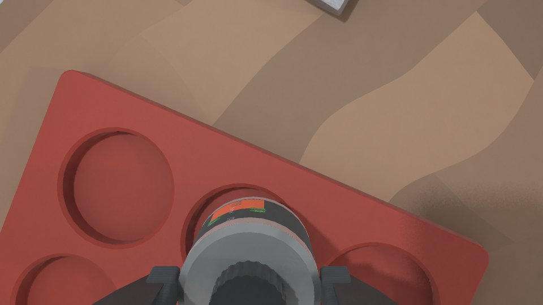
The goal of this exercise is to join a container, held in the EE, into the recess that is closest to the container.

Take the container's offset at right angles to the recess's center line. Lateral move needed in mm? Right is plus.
-5.9 mm
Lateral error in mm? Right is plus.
5.9 mm
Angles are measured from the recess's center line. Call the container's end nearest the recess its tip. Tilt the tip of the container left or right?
Right
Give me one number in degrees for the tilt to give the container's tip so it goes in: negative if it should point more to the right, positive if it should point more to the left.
-8.0°
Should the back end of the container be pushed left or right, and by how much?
Left, 8.0°
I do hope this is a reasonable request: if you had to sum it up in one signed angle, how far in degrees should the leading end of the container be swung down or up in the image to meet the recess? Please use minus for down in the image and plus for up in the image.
-3.6°
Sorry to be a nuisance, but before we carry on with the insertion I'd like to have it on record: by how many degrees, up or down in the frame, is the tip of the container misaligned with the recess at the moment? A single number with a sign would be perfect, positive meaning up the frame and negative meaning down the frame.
+3.6°
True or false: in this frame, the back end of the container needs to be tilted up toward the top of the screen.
True
